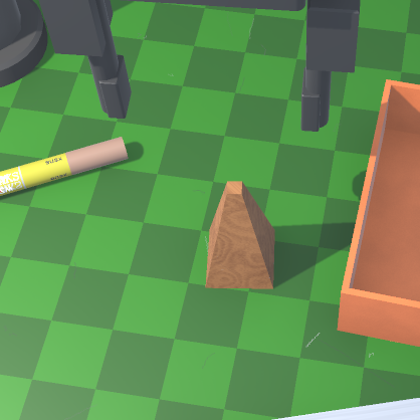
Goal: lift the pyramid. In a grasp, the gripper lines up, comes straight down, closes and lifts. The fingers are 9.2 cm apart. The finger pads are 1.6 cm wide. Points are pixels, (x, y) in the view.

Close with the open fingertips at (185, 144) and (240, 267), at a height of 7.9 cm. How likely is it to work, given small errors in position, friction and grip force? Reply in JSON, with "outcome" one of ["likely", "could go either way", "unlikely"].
{"outcome": "unlikely"}
